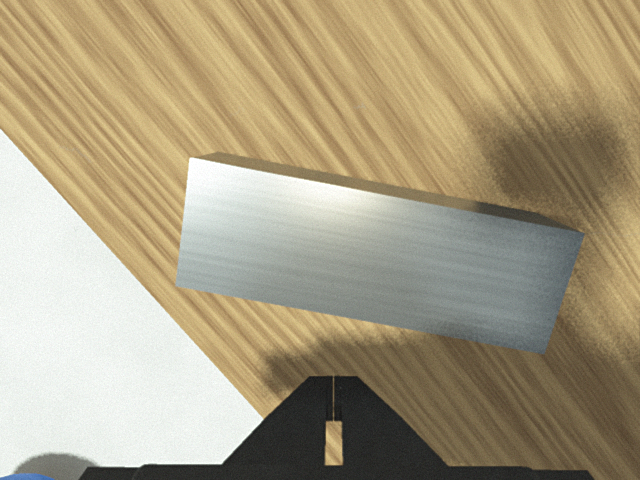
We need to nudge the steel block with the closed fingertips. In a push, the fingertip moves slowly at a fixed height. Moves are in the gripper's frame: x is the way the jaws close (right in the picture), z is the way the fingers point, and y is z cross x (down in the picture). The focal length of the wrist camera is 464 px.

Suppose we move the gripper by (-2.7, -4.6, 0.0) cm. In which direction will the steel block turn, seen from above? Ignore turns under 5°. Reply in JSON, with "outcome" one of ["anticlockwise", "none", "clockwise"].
{"outcome": "clockwise"}
